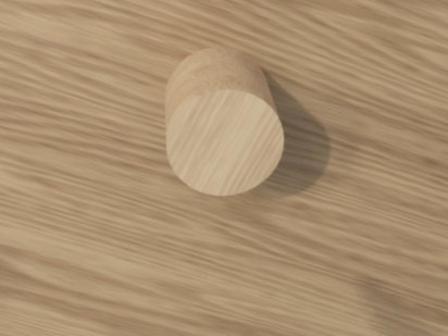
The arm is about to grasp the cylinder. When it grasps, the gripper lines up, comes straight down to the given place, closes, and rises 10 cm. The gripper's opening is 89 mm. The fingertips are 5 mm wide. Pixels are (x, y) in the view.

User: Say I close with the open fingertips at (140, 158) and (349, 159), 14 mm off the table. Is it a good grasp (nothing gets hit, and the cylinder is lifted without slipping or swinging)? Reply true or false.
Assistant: false
